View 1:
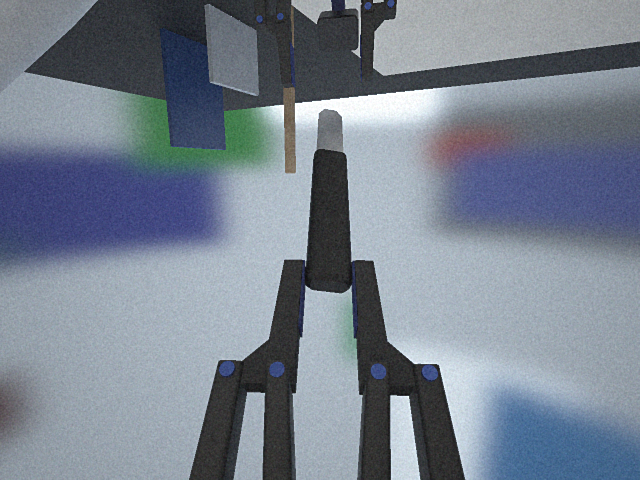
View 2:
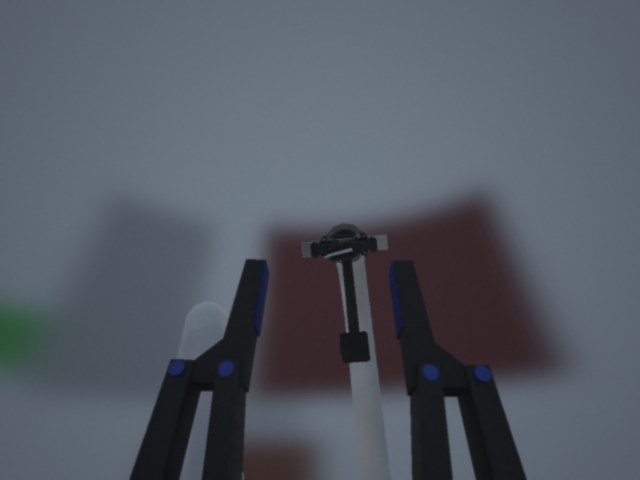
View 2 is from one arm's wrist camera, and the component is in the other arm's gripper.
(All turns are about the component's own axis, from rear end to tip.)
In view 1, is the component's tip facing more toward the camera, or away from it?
away
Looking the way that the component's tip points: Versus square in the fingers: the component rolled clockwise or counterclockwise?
clockwise
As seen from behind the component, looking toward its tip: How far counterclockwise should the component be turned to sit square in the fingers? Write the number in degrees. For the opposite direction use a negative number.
10
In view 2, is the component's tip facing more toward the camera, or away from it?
toward
